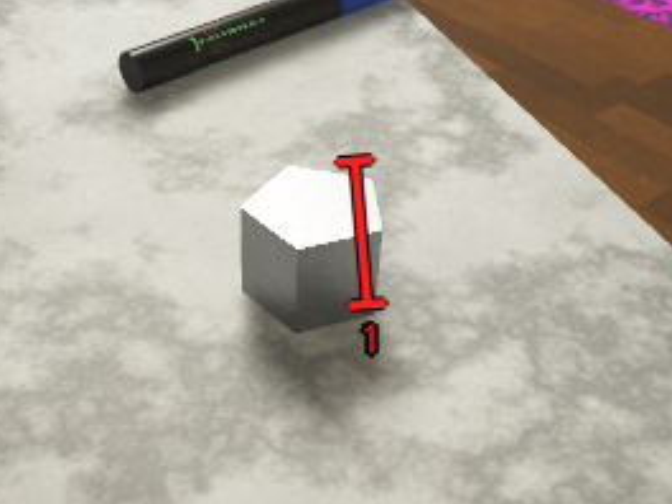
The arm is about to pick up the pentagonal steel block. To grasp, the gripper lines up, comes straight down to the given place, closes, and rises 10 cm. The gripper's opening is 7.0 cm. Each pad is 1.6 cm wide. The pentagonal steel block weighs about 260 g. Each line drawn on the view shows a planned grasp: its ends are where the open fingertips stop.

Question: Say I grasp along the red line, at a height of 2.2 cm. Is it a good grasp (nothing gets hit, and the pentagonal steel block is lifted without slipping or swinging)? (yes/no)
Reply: yes
